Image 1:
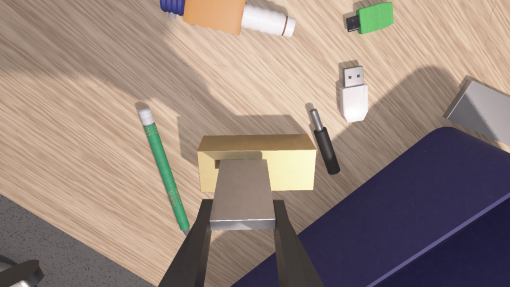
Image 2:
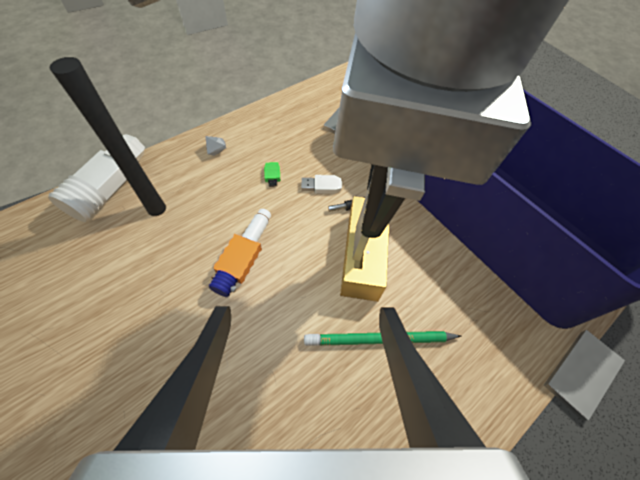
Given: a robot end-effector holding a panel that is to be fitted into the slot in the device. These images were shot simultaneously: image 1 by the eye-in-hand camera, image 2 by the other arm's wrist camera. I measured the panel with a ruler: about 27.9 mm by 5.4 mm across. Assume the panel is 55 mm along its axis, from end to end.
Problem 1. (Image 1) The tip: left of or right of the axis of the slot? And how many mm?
Right, 3.8 mm
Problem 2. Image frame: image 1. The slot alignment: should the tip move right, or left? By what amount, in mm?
Left, 3.8 mm
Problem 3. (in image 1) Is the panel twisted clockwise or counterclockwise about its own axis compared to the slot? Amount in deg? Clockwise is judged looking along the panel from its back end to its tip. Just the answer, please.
0°
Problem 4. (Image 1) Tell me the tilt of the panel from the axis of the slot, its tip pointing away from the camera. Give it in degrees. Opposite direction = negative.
-2
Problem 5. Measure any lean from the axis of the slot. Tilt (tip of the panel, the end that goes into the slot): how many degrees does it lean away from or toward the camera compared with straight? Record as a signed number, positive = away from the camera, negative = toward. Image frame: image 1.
-2°
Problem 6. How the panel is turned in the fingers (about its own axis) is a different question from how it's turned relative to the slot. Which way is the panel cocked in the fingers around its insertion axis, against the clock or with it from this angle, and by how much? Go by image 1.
Against the clock, 2°
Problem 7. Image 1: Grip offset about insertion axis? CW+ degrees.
-2°
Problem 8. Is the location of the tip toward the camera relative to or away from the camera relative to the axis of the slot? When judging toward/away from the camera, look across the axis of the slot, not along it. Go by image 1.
Toward
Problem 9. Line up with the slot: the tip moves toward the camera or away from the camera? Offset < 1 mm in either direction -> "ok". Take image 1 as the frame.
Away
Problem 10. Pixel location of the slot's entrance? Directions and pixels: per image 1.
(237, 163)
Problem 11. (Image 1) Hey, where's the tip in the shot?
(243, 163)
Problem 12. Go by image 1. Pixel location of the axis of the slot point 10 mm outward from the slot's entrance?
(237, 171)
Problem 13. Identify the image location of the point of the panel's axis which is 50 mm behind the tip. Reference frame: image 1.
(242, 217)
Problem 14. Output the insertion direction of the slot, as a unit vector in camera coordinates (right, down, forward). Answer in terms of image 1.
[-0.02, -0.37, 0.93]
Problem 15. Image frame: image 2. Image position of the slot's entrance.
(359, 251)
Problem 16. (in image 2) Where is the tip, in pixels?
(357, 243)
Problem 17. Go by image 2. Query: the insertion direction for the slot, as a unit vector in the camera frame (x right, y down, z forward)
[-0.05, 0.51, 0.86]
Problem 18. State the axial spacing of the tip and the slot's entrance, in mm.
4.2 mm
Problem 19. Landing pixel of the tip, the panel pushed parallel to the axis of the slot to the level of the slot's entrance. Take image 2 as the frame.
(356, 246)
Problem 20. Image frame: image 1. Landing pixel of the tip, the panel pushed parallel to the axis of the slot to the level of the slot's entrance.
(243, 160)
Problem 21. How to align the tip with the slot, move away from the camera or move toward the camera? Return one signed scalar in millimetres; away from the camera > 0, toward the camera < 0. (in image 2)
-3.5
